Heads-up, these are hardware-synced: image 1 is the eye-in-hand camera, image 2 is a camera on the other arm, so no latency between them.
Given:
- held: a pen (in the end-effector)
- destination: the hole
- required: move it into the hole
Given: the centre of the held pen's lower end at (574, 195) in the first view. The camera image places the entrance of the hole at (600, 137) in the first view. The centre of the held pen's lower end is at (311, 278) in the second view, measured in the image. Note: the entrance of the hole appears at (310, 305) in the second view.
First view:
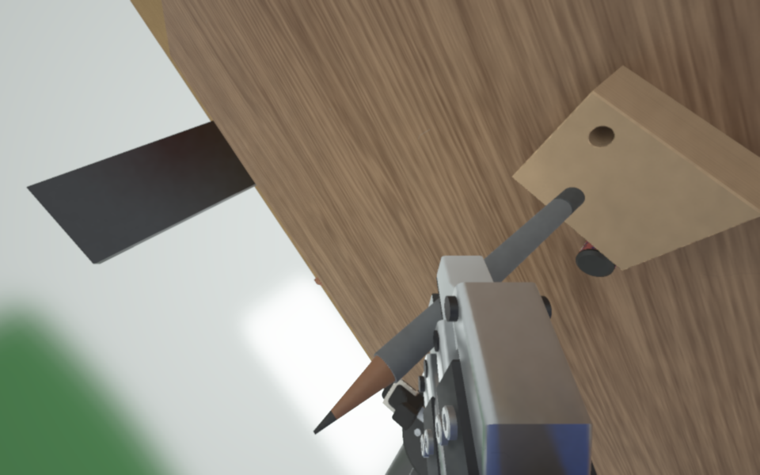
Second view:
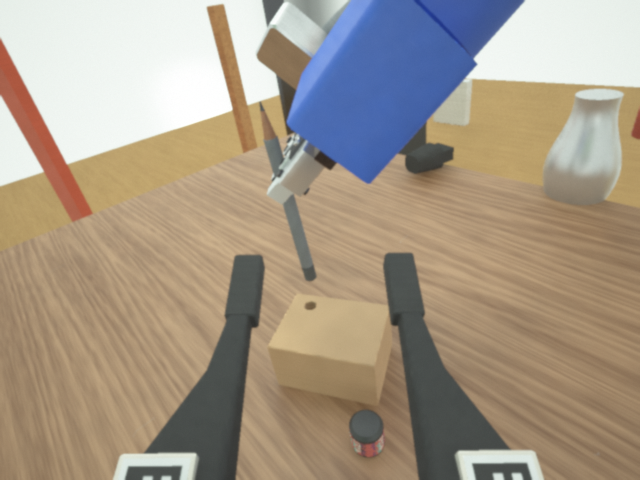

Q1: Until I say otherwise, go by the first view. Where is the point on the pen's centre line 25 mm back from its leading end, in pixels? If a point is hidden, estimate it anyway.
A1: (541, 225)

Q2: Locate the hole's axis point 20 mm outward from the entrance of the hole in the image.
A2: (583, 156)

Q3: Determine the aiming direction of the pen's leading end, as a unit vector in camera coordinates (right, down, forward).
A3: [0.76, -0.48, 0.45]

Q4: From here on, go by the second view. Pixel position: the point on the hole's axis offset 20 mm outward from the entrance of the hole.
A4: (306, 284)

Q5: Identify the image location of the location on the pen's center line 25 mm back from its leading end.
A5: (302, 247)

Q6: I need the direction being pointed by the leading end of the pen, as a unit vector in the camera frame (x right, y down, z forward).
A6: [0.21, 0.83, 0.52]

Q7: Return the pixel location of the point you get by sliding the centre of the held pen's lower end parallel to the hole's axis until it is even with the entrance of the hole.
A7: (317, 313)

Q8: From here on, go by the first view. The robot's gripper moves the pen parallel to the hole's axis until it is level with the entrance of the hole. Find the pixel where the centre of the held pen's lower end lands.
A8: (602, 161)

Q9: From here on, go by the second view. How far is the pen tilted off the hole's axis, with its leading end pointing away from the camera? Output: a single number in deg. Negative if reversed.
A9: -2

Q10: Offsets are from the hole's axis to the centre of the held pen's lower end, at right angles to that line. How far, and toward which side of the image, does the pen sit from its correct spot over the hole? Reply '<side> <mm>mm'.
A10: right 4.1mm

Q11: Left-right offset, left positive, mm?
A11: -4.1 mm

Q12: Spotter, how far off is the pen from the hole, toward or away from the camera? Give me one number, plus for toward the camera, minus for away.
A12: +10.0 mm

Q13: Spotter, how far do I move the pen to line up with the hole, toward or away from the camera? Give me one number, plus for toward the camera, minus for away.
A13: -10.0 mm

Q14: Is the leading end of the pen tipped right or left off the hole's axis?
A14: right

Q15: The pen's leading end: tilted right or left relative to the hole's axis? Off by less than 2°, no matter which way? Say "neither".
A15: right

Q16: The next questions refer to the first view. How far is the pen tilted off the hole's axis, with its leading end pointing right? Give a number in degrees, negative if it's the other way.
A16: 5

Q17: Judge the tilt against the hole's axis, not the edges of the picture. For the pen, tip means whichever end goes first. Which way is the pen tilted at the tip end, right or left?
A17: Right
